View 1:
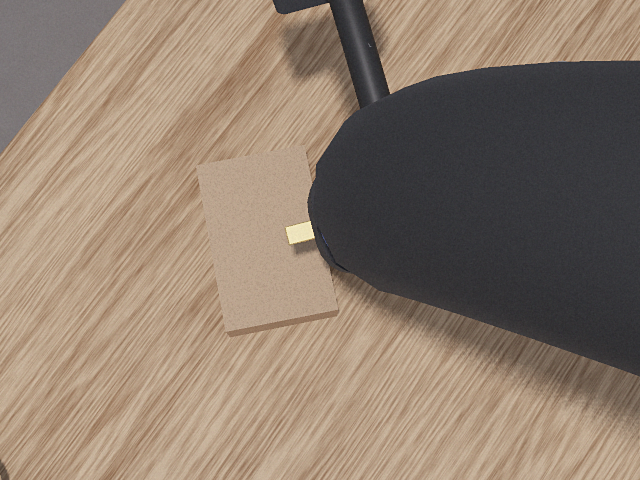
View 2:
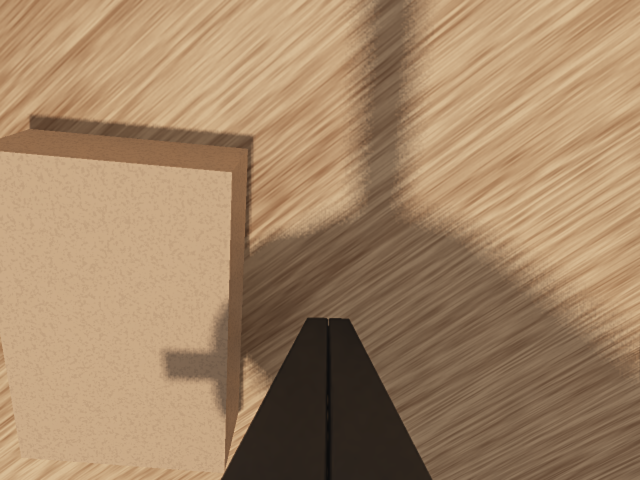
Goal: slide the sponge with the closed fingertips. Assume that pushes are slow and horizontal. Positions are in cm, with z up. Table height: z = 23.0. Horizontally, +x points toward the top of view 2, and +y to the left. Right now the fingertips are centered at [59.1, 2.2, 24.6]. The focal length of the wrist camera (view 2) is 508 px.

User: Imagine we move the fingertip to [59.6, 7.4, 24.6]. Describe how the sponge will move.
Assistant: It slides along with almost no turn.
